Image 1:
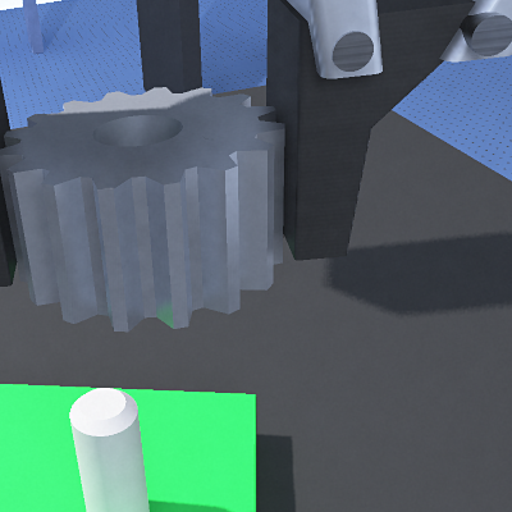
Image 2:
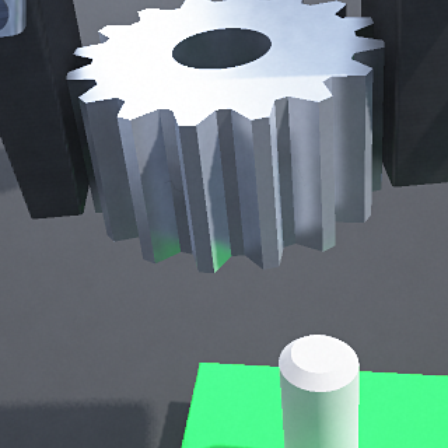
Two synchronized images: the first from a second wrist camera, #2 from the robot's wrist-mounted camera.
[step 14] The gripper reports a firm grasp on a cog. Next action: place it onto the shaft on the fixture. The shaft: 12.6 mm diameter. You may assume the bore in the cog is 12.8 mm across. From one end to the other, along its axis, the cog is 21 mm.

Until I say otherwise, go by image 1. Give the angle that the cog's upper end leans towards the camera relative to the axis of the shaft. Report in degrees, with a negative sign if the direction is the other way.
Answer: -1
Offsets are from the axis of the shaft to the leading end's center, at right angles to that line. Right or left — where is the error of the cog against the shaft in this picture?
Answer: Right
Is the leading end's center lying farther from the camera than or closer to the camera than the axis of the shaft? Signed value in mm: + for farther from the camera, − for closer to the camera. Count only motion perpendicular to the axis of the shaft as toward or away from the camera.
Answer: -3.3
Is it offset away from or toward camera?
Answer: Toward
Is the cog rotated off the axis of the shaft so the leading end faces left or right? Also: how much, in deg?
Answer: 0 degrees
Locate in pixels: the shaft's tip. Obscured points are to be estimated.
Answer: (102, 403)
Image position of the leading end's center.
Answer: (148, 256)
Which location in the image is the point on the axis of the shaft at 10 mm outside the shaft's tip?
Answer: (96, 360)
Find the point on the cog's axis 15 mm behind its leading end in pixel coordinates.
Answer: (140, 167)
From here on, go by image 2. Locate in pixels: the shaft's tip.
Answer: (318, 353)
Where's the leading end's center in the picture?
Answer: (234, 182)
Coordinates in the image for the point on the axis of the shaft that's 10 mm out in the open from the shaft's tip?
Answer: (316, 304)
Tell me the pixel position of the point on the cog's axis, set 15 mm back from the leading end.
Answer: (225, 87)
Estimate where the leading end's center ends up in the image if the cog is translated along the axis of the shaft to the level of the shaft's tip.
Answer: (249, 346)
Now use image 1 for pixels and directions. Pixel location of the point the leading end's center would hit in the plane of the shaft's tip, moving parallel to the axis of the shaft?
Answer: (162, 409)
